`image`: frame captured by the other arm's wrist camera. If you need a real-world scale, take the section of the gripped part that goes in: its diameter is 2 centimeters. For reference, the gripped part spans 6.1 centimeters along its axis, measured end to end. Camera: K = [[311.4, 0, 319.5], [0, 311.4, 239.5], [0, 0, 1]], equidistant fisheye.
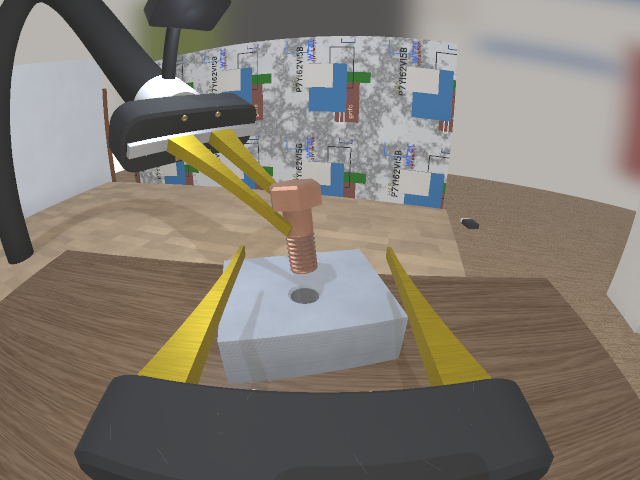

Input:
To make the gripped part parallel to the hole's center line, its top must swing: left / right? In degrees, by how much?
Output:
6.3 deg right
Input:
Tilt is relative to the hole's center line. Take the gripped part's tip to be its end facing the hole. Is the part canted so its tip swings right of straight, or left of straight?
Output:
Right
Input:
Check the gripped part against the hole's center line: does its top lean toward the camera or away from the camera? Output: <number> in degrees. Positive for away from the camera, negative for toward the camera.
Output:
6.4
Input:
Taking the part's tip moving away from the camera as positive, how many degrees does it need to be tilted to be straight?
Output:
6.4°
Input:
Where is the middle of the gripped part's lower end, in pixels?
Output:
[304, 268]
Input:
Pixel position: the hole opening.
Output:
[304, 293]
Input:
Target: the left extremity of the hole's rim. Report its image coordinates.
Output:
[290, 293]
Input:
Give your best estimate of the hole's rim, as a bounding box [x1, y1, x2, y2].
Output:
[290, 285, 319, 302]
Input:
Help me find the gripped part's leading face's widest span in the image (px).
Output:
26
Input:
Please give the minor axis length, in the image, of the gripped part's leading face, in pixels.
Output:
10
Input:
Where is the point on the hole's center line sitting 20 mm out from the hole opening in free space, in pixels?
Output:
[304, 271]
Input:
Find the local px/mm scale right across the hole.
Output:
1.3
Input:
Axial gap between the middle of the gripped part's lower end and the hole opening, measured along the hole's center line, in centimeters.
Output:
2.43 cm
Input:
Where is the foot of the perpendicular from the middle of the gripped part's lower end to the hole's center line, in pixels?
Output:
[304, 265]
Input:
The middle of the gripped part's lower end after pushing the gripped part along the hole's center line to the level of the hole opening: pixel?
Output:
[304, 296]
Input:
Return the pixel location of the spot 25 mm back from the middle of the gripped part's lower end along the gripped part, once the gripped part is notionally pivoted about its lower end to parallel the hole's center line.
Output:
[303, 236]
